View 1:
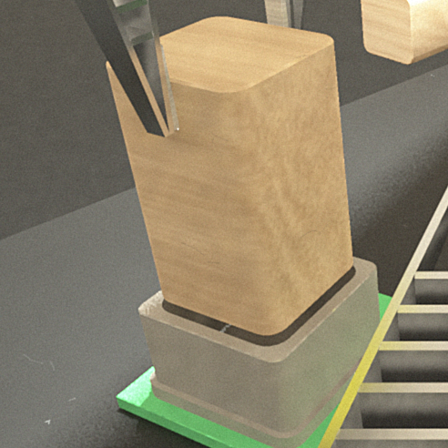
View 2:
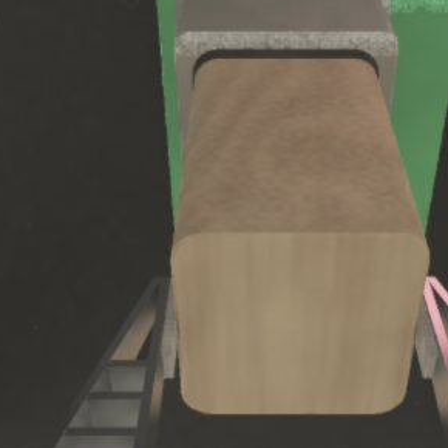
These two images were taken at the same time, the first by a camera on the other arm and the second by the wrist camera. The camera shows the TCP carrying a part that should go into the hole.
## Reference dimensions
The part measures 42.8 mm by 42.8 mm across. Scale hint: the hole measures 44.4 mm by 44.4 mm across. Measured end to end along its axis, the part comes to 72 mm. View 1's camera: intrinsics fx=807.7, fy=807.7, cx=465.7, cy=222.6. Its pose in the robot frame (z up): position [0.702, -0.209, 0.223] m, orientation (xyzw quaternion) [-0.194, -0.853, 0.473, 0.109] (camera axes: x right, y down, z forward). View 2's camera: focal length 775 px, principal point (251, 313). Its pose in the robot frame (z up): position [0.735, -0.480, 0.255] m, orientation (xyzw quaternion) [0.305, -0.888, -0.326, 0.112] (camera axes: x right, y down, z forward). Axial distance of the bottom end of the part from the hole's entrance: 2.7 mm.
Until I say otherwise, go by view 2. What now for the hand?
It's lined up and straight, so push it straight in.
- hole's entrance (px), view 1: (261, 286)
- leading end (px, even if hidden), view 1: (261, 279)
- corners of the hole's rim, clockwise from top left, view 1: (151, 306), (250, 232), (364, 267), (275, 351)
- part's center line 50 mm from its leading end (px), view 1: (236, 126)
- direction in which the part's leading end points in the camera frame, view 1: [0.00, 0.85, 0.53]
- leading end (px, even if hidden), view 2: (283, 141)
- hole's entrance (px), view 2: (283, 135)
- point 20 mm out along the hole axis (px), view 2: (286, 176)
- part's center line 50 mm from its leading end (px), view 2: (291, 261)
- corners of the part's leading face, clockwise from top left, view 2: (196, 60), (376, 60), (359, 212), (203, 212)
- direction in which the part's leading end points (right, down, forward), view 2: [0.00, -0.65, 0.76]
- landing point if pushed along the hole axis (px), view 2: (283, 136)
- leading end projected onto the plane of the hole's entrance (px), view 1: (262, 286)
